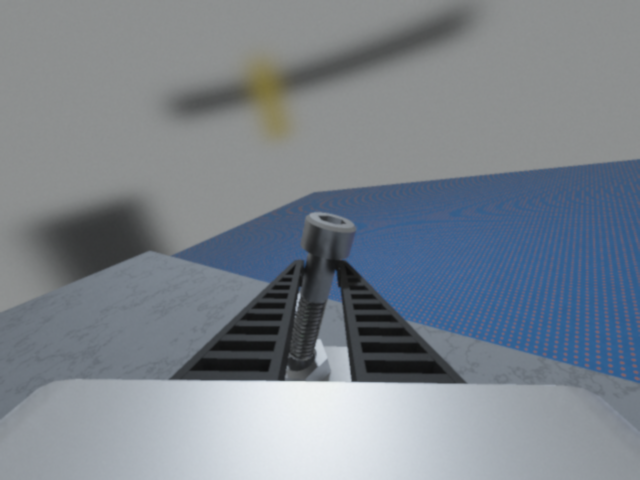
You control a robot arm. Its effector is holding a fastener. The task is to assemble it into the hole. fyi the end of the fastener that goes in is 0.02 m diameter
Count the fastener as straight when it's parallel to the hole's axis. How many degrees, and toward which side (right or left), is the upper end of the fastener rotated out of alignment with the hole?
25° to the right

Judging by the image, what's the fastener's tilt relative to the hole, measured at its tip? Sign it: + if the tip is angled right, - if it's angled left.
-25°

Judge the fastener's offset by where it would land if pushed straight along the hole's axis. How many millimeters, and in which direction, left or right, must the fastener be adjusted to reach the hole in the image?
1.3 mm, left

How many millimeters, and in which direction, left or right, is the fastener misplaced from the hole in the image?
1.3 mm, right

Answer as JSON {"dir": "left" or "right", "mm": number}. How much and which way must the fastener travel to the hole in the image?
{"dir": "left", "mm": 1.3}
